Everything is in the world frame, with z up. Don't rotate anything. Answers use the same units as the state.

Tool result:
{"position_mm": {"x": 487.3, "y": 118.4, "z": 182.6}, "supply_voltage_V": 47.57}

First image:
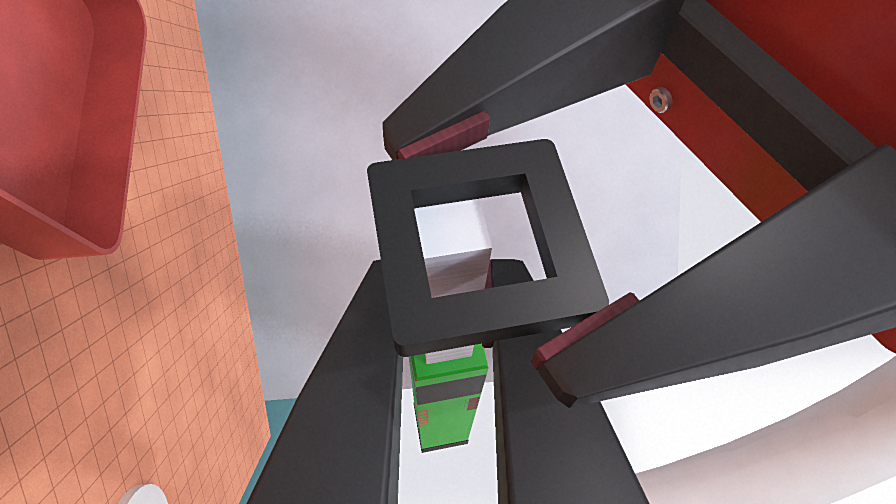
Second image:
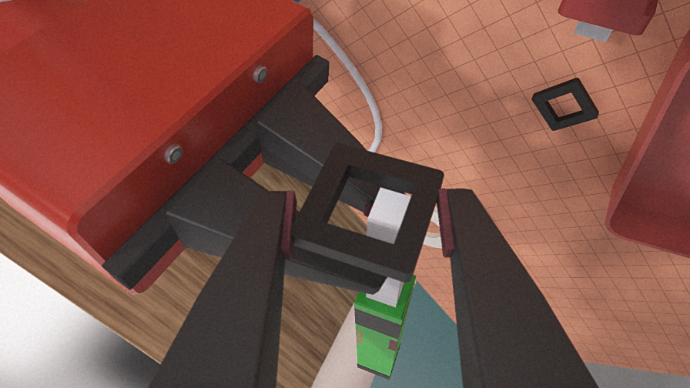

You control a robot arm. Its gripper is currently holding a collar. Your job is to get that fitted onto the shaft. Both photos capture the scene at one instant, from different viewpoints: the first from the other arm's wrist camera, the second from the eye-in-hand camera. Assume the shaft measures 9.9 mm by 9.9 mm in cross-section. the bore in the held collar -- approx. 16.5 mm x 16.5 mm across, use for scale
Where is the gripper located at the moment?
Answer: {"x": 487.3, "y": 118.4, "z": 182.6}
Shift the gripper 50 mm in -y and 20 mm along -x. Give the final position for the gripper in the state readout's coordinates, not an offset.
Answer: {"x": 467.3, "y": 68.4, "z": 182.6}
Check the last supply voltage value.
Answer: 47.57 V
